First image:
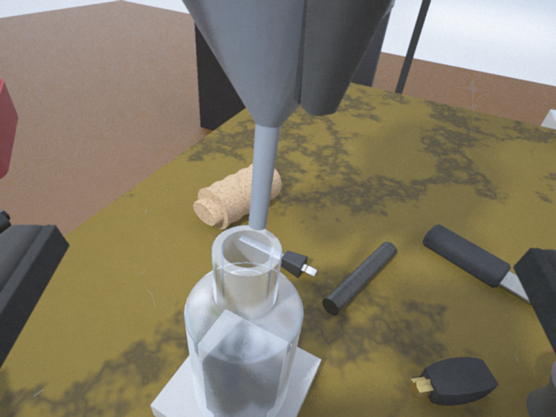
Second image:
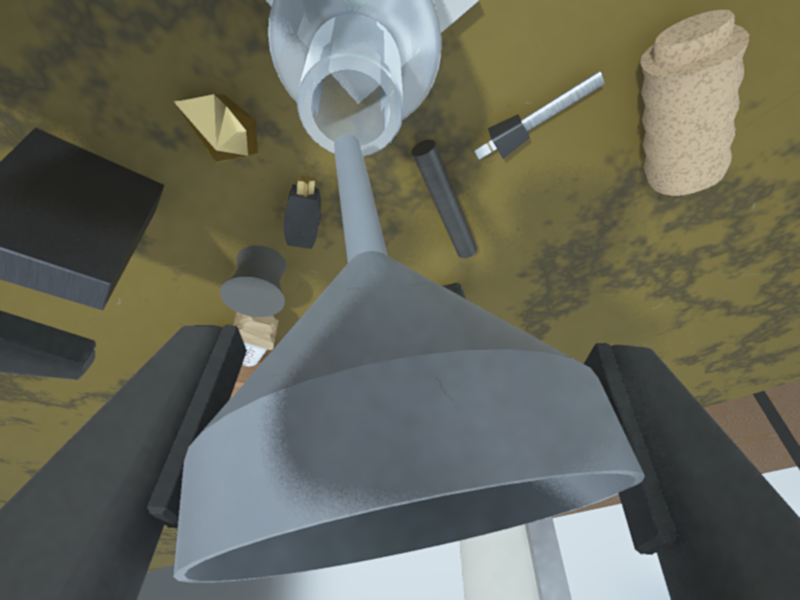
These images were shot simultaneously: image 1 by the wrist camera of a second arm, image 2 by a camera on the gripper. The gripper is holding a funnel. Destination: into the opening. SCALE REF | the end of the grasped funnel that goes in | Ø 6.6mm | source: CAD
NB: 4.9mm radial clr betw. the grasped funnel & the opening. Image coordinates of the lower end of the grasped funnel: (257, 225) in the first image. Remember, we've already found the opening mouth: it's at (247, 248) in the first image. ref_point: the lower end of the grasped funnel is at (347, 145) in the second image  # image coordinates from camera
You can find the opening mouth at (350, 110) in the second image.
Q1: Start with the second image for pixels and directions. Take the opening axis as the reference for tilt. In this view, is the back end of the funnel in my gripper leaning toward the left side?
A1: No
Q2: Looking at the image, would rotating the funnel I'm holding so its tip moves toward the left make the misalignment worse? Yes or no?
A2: Yes
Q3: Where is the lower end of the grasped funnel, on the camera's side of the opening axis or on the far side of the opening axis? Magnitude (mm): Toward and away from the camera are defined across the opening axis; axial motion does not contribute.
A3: 2.7 mm to the far side
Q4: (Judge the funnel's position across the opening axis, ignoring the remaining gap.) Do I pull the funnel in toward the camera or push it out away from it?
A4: Pull it in toward the camera, 2.7 mm.
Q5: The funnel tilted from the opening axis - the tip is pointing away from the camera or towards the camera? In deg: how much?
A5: 4.4 degrees towards
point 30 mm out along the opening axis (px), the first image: (251, 166)
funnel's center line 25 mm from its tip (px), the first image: (265, 145)
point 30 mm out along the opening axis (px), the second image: (342, 198)
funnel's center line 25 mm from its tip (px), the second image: (363, 237)
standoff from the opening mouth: 9.1 mm
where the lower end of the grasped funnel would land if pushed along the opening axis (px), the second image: (349, 123)
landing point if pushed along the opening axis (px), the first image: (256, 247)
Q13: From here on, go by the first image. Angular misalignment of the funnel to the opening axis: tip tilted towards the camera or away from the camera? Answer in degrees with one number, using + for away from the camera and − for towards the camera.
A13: -10.4
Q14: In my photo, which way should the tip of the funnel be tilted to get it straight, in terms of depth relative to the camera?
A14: Away from the camera
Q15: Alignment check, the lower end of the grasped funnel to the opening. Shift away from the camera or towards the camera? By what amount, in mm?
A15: 0.5 mm towards
